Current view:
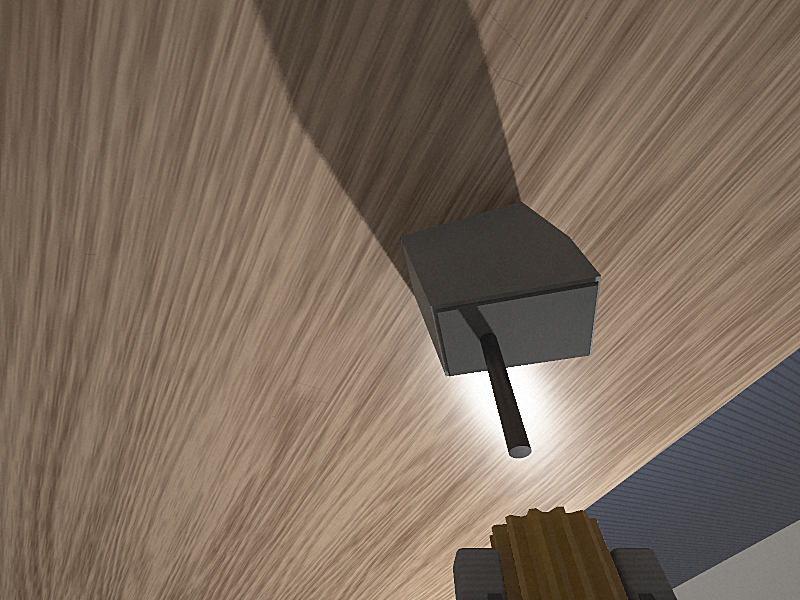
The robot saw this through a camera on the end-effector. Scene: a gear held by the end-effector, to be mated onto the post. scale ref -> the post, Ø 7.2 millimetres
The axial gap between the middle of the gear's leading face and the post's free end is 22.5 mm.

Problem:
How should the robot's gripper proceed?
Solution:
It's lined up and straight, so push it straight on.
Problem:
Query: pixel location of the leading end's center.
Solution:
[542, 530]
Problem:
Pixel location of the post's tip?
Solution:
[520, 452]
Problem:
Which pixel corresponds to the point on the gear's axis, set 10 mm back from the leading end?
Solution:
[555, 575]
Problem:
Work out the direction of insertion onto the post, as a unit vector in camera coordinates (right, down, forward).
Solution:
[0.00, -0.60, 0.80]
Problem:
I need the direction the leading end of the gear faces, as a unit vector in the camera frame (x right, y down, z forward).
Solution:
[0.00, -0.60, 0.80]
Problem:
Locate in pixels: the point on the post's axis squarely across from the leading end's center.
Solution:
[542, 530]
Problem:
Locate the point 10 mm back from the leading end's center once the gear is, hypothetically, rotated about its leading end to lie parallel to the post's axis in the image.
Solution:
[555, 575]
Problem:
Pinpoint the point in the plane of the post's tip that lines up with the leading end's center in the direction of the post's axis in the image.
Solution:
[520, 452]
